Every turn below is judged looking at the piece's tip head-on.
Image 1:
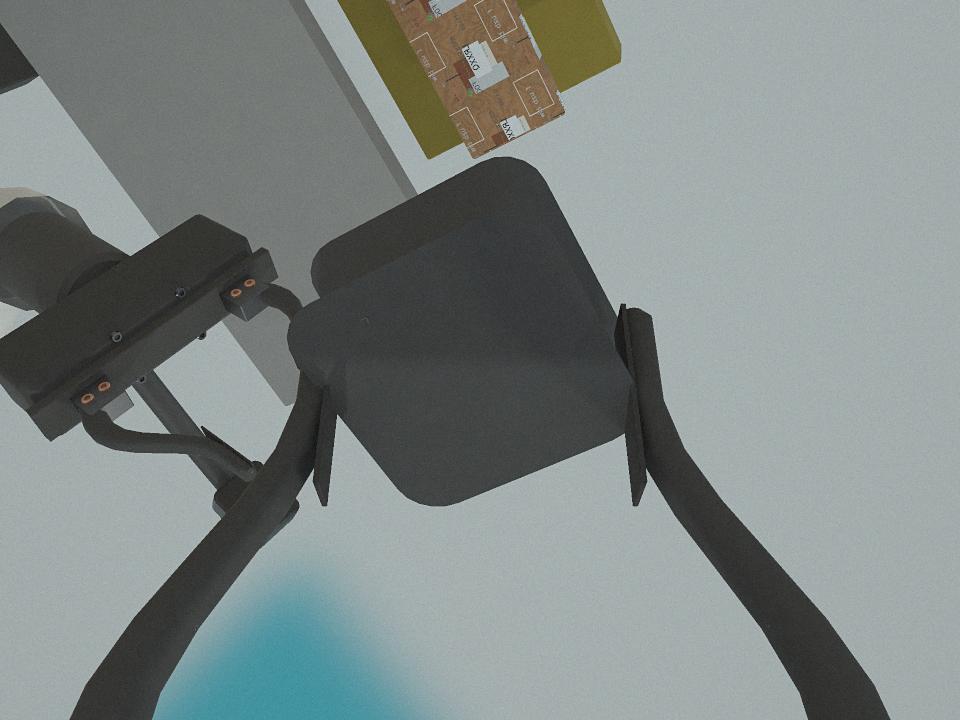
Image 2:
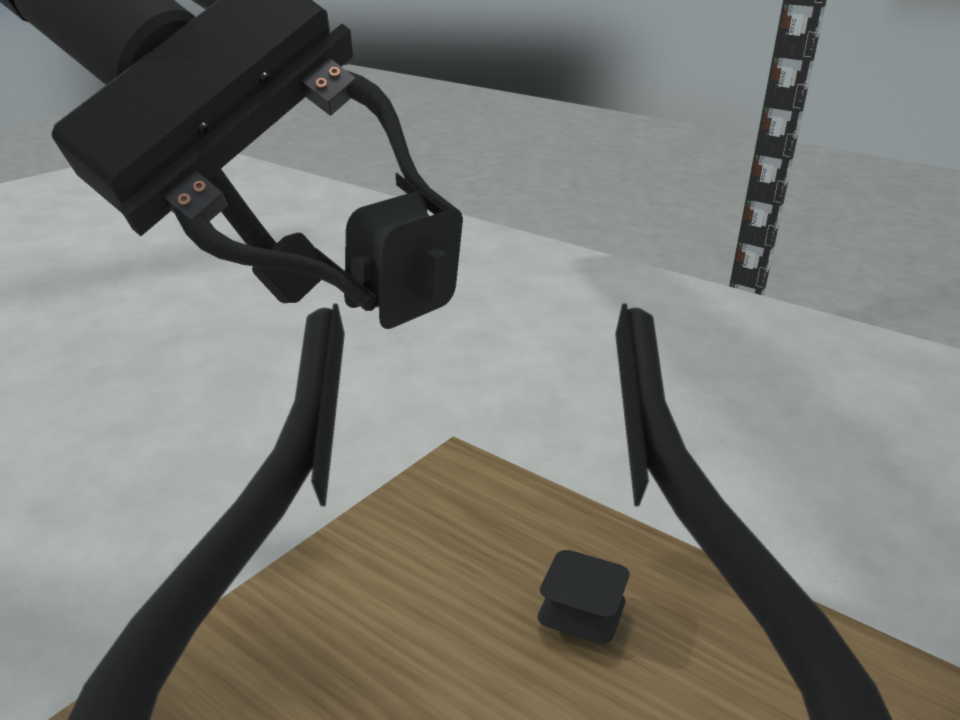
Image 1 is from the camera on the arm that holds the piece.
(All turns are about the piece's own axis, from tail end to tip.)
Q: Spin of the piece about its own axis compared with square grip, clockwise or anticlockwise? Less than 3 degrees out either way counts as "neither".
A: clockwise
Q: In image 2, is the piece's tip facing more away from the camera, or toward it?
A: toward
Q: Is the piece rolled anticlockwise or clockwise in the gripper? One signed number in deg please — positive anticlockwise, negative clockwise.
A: -29
